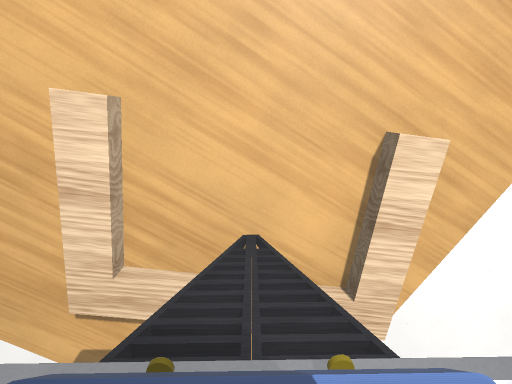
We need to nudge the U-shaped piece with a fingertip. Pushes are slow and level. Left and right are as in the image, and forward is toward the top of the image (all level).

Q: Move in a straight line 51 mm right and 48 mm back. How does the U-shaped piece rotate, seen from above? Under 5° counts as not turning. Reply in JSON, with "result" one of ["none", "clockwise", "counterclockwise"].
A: {"result": "clockwise"}

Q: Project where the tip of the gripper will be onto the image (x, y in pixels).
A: (342, 315)

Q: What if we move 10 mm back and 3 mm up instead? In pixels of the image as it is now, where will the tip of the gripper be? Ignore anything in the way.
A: (251, 259)

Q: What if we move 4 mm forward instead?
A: (250, 231)

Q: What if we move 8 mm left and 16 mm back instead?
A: (235, 265)

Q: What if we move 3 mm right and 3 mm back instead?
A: (257, 244)
